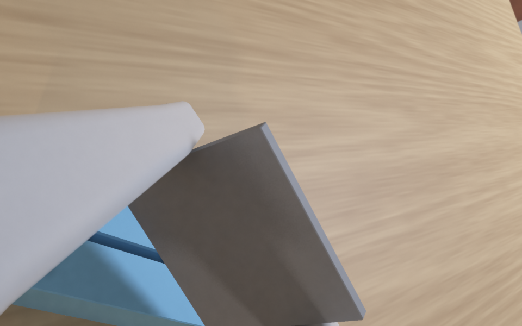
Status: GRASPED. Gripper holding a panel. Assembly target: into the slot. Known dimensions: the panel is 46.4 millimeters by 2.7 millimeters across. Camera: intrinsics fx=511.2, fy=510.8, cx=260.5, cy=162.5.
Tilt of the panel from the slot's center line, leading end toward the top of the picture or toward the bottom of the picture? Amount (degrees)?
3 deg up
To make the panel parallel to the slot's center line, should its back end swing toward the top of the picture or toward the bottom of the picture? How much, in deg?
3 deg up
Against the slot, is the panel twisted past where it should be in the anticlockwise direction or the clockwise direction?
clockwise
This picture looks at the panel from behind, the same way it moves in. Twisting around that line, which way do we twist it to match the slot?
Counterclockwise.
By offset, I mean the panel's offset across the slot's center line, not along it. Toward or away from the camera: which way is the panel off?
Toward the camera
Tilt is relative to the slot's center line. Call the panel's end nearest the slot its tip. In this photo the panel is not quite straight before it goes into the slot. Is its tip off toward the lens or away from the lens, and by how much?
Toward the lens, 7°
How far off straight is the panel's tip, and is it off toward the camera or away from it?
7°, toward the camera
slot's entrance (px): (163, 257)
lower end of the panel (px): (165, 257)
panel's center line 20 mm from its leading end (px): (224, 245)
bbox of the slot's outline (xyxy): [80, 226, 230, 283]
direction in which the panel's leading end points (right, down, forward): [-0.78, 0.25, 0.57]
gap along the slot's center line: 8.5 mm
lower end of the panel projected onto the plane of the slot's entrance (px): (147, 263)
